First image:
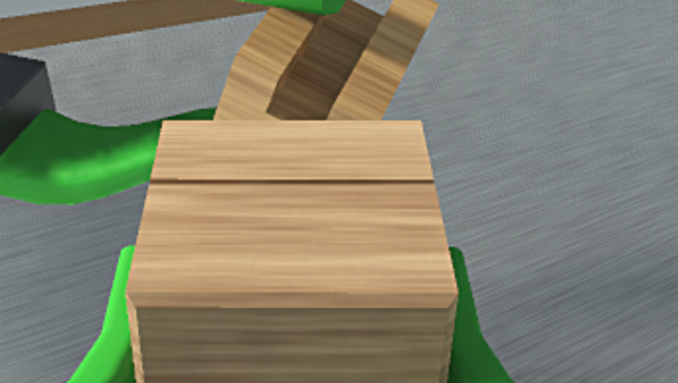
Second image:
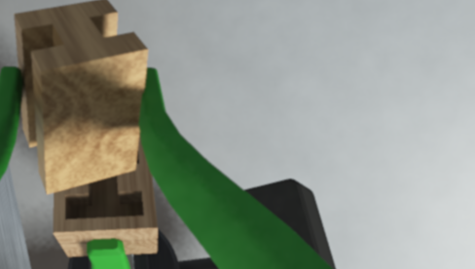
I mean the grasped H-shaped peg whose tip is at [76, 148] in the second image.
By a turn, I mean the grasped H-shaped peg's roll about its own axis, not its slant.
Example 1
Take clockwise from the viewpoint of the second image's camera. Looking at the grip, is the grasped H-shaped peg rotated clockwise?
no

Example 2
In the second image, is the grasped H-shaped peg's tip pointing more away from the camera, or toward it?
away
